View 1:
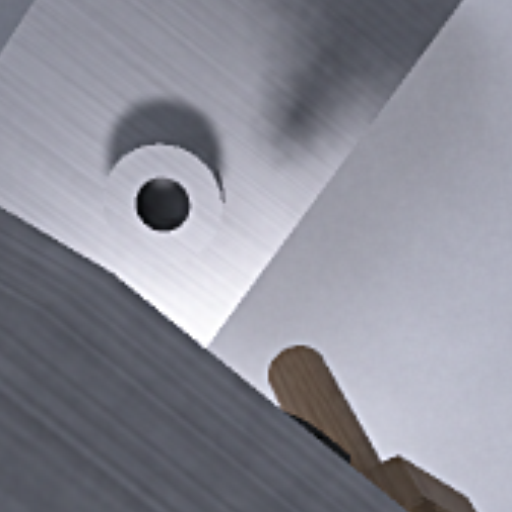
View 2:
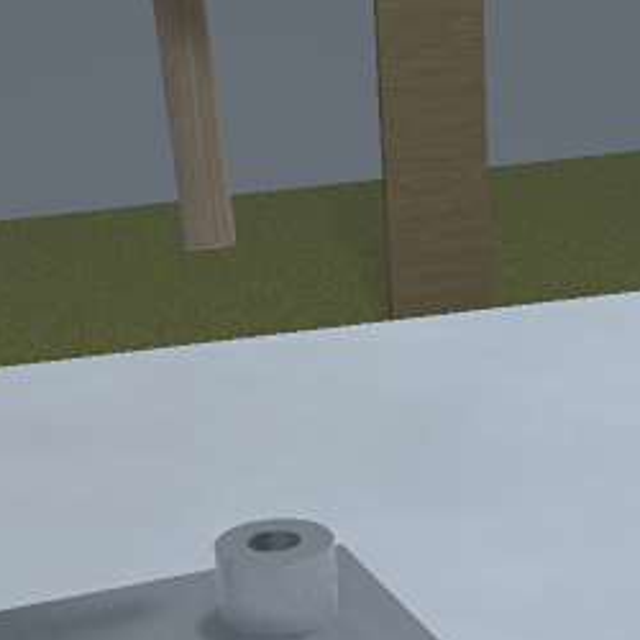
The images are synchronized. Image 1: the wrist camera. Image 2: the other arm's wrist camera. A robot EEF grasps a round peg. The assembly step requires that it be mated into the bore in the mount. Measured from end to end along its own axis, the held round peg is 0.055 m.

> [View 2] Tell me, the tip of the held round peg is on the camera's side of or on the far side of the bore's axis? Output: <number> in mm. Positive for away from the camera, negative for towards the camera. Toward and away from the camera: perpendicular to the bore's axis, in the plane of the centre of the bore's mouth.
26
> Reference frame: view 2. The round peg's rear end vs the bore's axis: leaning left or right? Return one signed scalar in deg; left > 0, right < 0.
3
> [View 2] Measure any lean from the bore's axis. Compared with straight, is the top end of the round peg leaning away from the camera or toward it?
Away
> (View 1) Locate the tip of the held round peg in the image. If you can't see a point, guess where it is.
(296, 371)
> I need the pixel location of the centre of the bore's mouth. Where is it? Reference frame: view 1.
(162, 204)
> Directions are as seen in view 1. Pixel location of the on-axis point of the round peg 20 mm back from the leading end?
(330, 436)
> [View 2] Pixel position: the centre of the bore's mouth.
(273, 541)
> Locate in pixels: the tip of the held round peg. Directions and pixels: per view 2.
(211, 246)
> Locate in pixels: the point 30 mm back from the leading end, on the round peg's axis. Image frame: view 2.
(186, 64)
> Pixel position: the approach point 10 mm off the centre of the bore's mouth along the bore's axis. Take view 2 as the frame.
(269, 483)
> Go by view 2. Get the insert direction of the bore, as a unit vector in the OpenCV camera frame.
[0.08, 0.93, 0.35]
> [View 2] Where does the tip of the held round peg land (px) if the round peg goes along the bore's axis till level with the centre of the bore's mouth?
(232, 488)
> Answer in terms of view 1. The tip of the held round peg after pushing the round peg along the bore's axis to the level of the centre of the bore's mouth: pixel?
(288, 303)
